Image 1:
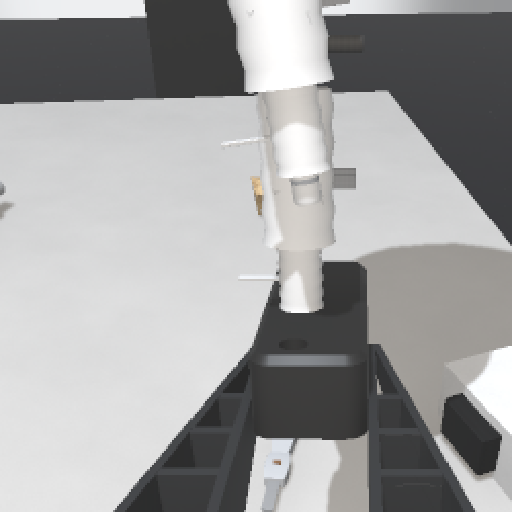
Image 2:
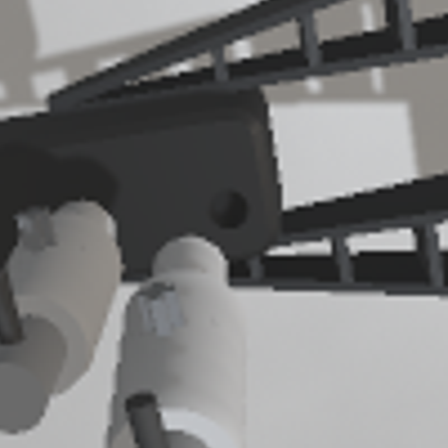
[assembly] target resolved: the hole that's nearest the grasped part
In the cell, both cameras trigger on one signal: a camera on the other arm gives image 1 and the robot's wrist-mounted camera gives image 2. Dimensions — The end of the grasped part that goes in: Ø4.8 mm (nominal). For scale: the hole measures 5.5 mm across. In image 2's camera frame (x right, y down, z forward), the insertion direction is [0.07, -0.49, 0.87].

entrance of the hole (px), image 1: [293, 344]
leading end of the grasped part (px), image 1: [308, 202]
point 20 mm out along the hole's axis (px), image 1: [289, 234]
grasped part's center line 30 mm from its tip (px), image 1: [276, 6]
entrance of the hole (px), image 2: [228, 209]
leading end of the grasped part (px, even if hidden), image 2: [191, 251]
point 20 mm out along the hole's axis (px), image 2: [217, 259]
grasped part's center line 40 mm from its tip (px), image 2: [176, 428]
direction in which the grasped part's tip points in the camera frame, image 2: [0.02, -0.59, 0.80]
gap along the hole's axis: 25.0 mm
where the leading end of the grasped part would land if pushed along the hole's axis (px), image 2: [207, 189]
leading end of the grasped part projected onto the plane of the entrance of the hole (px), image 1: [311, 339]
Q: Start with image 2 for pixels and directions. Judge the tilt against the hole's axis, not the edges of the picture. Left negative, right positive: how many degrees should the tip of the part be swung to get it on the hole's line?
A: 4°
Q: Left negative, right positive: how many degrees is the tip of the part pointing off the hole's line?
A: -4°
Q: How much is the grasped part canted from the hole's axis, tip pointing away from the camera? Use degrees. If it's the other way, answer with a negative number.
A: -6
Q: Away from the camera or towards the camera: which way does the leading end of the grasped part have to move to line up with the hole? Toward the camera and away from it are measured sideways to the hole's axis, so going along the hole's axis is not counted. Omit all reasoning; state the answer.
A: away
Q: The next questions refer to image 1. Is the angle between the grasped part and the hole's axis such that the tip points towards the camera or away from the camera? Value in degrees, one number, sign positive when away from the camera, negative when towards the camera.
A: +1
